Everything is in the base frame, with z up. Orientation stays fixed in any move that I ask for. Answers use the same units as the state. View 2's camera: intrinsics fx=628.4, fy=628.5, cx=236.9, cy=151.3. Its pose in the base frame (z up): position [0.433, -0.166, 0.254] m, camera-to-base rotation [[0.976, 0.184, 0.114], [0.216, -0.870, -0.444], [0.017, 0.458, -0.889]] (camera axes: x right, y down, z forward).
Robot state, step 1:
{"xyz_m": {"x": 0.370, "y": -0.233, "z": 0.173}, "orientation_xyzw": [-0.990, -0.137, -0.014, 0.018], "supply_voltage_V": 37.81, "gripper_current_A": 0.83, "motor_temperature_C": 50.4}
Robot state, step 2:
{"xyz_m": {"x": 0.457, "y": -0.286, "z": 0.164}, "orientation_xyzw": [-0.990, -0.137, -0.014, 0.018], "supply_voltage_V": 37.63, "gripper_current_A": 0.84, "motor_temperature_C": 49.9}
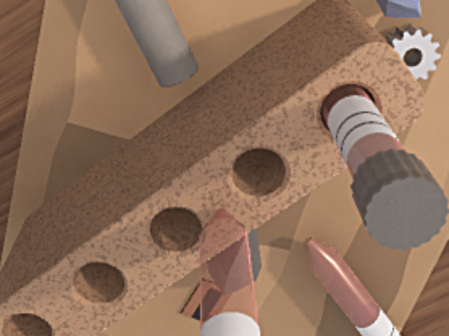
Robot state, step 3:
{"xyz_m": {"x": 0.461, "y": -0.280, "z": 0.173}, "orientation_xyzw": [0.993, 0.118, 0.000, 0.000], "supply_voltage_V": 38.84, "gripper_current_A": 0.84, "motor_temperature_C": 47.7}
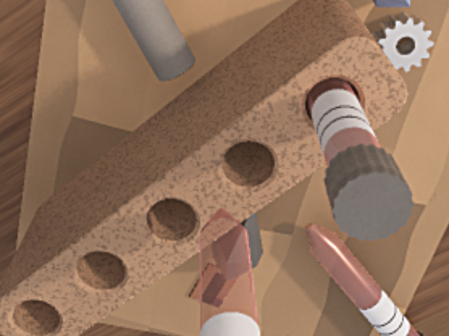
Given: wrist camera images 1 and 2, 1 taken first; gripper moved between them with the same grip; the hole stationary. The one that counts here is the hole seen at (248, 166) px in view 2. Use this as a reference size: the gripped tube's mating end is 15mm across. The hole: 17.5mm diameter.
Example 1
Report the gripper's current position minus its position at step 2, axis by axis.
{"x": 0.004, "y": 0.006, "z": 0.009}
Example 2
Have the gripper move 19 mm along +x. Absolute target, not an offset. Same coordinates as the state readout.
{"x": 0.480, "y": -0.280, "z": 0.173}
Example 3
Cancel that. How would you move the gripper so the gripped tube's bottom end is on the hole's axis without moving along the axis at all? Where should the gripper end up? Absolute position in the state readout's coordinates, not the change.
{"x": 0.467, "y": -0.266, "z": 0.173}
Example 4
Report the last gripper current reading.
0.84 A
